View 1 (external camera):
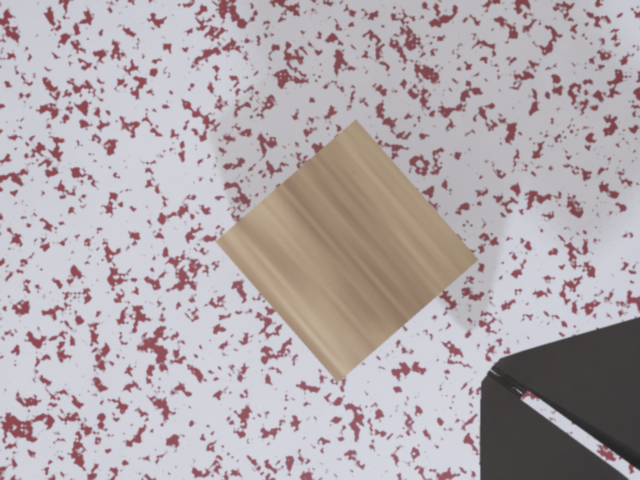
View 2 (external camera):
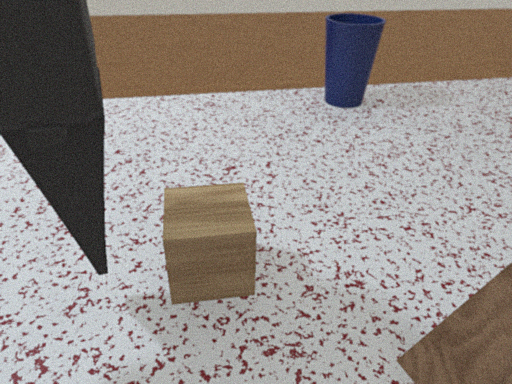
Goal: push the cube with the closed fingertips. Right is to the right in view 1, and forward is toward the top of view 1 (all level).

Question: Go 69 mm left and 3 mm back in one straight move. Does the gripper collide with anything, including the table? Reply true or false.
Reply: true
